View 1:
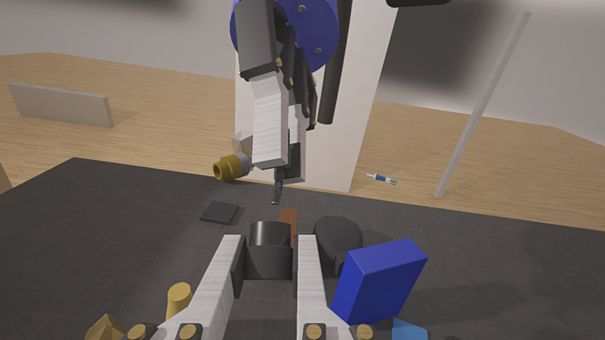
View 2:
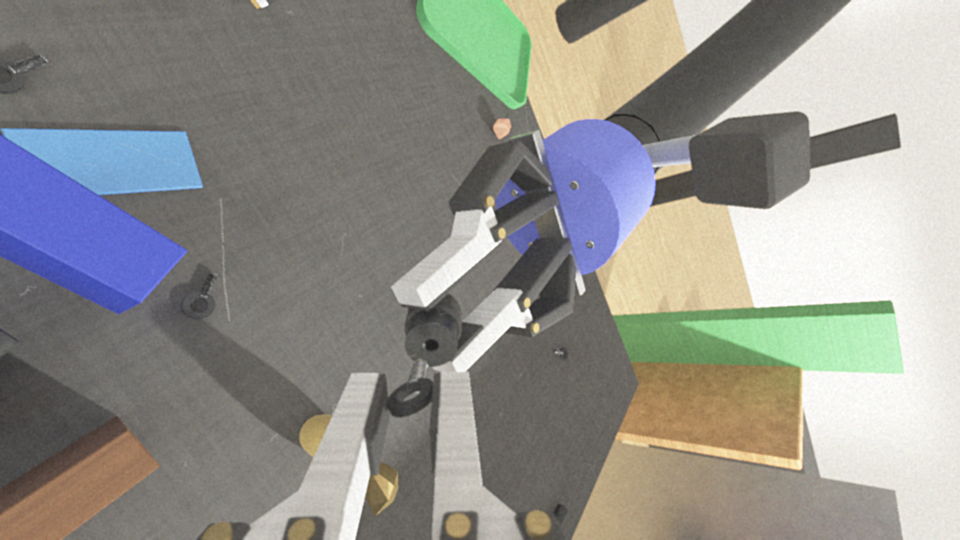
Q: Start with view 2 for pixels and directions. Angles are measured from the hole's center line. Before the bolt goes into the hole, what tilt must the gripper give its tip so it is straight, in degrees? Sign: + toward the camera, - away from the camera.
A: +7°
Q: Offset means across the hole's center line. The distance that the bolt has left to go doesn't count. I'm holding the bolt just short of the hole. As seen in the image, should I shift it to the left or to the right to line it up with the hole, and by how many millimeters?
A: To the right, 3.0 mm
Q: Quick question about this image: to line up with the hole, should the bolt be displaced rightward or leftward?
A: It should be displaced rightward.
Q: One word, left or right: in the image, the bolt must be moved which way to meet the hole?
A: right
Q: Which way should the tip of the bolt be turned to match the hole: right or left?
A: Left
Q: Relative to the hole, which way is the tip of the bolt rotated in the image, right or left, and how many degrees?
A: Right, 4 degrees
